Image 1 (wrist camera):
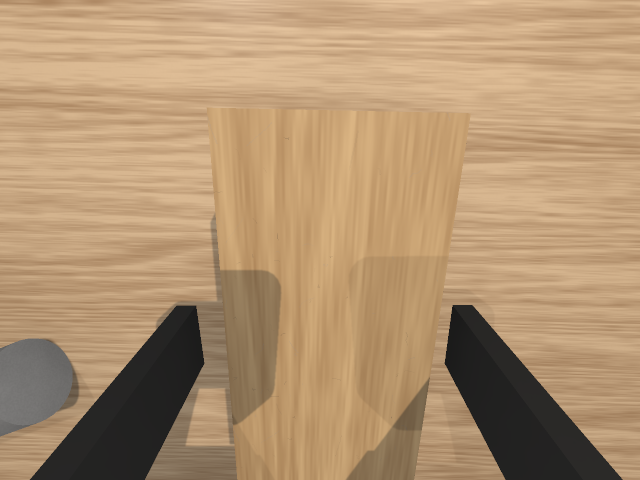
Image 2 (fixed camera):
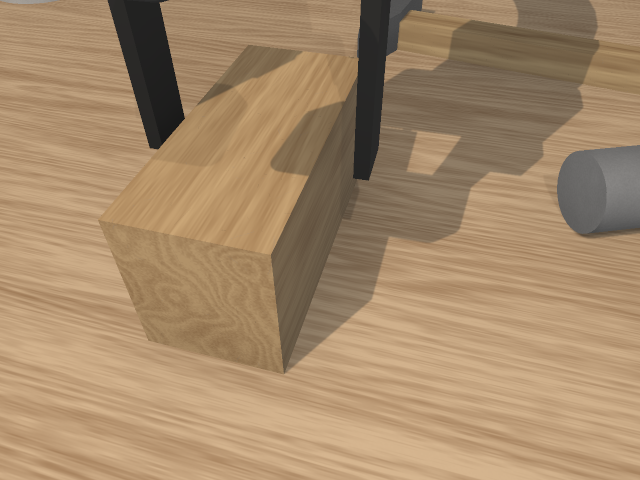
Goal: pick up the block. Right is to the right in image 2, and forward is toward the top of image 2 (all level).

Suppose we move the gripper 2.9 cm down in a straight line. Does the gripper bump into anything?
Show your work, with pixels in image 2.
Path of the gripper's tip: (263, 148) to (269, 206)
Height above the table: 5.1 cm to 2.3 cm
Nothing is in the way.
Answer: No.
